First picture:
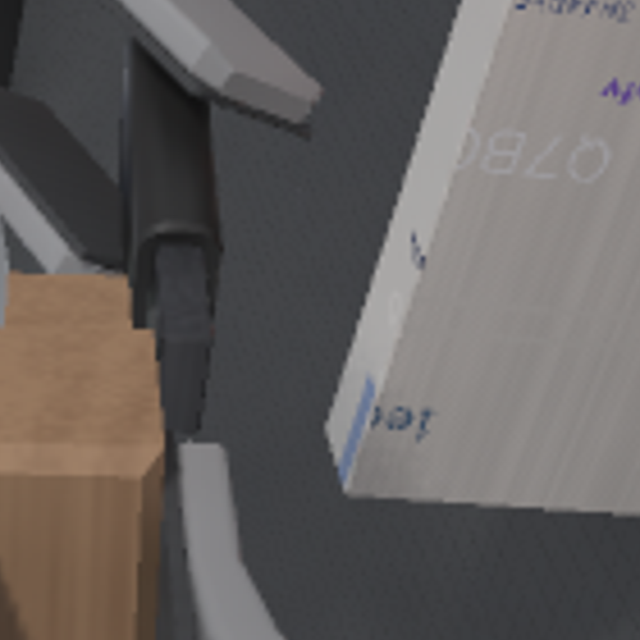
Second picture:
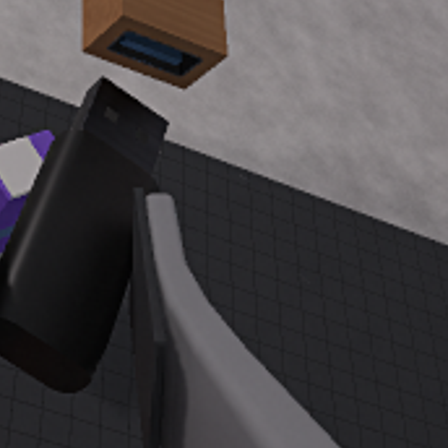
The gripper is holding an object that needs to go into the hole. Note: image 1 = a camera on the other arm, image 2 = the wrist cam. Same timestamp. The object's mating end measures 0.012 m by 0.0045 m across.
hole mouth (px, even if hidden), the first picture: (65, 370)
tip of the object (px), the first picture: (180, 387)
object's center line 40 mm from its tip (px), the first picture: (161, 102)
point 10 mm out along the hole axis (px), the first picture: (65, 323)
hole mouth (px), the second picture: (155, 54)
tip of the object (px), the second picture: (128, 105)
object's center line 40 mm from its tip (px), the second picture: (40, 334)
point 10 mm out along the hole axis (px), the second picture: (157, 115)
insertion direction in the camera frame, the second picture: [0.01, -0.79, 0.61]
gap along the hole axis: 2 mm
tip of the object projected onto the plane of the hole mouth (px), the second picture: (128, 92)
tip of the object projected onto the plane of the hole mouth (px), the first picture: (181, 398)
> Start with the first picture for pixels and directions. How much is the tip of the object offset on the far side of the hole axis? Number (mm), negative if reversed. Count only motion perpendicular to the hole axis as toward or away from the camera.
3
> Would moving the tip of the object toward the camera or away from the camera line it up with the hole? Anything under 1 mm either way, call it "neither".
toward
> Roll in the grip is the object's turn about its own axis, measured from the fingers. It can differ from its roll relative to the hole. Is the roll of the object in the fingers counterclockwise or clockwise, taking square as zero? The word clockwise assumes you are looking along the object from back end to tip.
clockwise
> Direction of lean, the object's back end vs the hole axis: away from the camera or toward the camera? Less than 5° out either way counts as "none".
toward
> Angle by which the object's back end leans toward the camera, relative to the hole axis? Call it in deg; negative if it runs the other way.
21
